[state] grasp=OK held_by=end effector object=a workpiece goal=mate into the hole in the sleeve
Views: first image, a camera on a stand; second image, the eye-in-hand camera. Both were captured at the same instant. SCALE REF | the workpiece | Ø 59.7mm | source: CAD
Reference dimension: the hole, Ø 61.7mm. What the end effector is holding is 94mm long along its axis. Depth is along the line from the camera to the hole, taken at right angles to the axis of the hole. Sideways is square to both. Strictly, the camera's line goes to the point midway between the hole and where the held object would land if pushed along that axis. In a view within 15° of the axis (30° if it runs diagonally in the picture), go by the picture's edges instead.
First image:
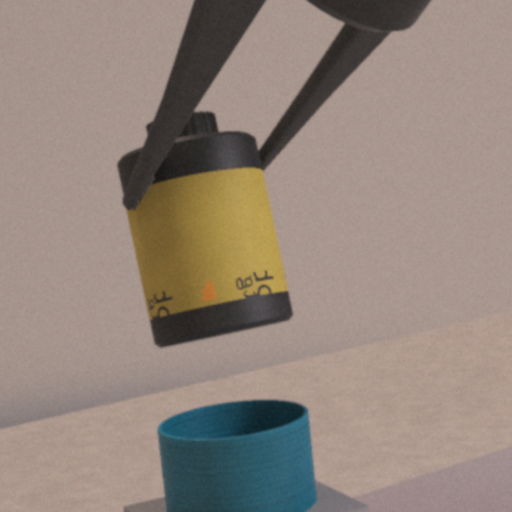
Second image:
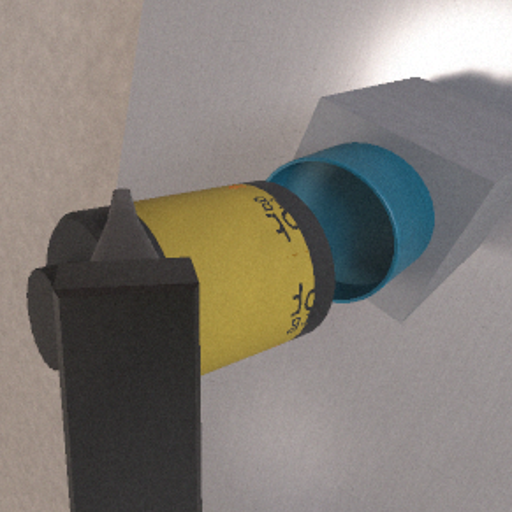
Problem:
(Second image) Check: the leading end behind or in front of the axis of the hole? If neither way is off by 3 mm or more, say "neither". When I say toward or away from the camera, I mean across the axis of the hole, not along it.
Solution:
neither
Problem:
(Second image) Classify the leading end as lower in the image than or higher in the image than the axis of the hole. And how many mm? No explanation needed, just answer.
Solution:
0 mm
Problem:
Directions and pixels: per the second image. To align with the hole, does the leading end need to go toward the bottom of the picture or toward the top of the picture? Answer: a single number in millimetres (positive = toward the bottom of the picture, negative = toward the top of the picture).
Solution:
0
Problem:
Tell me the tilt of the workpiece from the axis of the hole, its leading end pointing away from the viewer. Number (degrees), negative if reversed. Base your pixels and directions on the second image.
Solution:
-7
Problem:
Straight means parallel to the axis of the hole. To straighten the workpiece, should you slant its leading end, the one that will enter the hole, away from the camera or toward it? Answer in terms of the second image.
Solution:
away
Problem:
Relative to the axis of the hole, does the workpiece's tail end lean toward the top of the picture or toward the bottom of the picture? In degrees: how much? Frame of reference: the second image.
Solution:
10° up
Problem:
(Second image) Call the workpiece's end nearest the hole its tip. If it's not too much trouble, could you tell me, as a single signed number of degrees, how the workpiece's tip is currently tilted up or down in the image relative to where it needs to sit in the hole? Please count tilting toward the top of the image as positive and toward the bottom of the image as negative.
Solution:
-10°
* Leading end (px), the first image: (225, 333)
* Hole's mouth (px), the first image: (233, 418)
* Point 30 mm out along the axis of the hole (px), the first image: (226, 350)
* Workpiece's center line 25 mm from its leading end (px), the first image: (213, 276)
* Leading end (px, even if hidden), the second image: (272, 256)
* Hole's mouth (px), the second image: (319, 230)
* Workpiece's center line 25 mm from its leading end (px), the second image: (222, 270)
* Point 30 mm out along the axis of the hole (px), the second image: (281, 251)
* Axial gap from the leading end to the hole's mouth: 37 mm
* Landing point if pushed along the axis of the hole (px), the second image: (319, 230)
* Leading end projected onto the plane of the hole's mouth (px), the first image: (234, 418)
